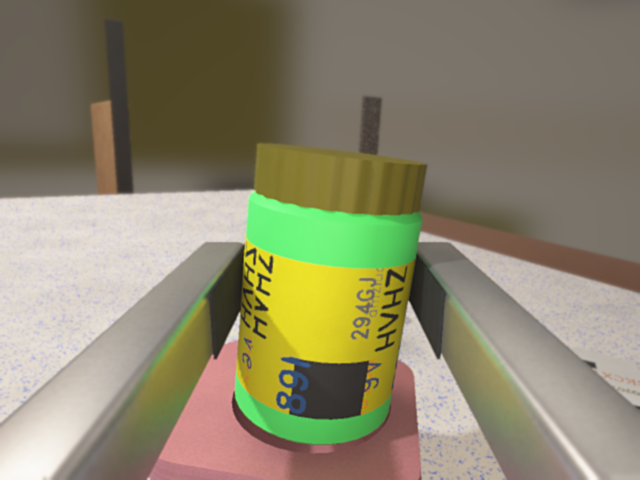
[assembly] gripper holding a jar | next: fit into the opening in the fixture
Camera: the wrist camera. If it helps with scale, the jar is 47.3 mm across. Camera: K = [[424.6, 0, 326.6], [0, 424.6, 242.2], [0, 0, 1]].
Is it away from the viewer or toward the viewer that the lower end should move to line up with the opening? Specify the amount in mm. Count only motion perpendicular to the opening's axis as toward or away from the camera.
3 mm away
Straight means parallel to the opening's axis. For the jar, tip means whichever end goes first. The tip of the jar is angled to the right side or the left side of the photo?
It is angled to the left side.
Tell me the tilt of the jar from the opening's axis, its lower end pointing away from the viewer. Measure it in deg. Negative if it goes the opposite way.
0
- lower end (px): (312, 395)
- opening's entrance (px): (311, 396)
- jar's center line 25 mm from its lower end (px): (321, 320)
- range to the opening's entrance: 14.4 cm
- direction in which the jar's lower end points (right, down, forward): [-0.12, 0.96, 0.24]
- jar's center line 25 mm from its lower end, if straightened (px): (316, 320)
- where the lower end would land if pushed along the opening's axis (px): (312, 402)
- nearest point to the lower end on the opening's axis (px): (312, 389)
